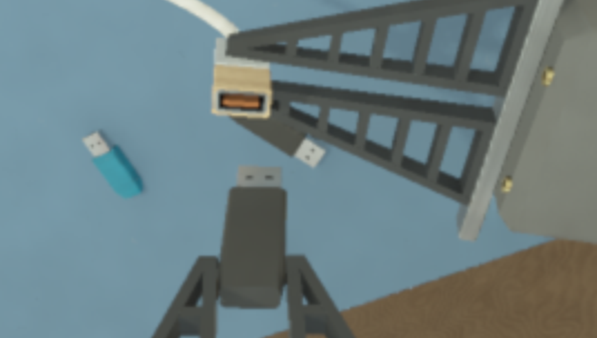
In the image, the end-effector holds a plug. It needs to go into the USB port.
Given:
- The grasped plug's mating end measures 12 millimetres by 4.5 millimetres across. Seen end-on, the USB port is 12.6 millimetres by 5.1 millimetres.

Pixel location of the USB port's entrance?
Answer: x=241, y=102
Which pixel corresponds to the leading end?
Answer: x=260, y=172
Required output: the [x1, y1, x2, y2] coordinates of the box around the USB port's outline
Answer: [217, 92, 265, 112]
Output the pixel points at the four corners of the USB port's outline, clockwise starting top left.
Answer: x=218, y=92, x=265, y=95, x=263, y=112, x=217, y=108
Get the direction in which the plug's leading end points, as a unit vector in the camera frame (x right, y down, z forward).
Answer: [0.04, -0.67, 0.74]
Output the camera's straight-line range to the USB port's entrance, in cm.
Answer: 20.7 cm
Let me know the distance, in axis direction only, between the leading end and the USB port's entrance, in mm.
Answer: 11.7
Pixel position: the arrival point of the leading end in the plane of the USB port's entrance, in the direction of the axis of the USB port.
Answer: x=259, y=149
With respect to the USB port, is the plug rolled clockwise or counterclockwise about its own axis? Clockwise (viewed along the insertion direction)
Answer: Counterclockwise
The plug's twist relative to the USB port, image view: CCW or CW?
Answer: CCW
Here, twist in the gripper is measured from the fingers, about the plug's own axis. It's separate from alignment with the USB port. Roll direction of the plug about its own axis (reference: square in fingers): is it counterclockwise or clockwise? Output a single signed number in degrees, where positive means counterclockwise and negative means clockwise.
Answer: 0.0
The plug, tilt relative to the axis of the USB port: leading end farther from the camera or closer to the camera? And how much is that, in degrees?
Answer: 0.5 degrees farther
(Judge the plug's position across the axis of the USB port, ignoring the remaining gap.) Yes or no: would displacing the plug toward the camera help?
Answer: Yes
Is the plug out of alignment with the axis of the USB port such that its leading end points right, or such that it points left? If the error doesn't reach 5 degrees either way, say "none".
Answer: none
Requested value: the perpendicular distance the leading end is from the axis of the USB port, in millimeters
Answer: 15.9
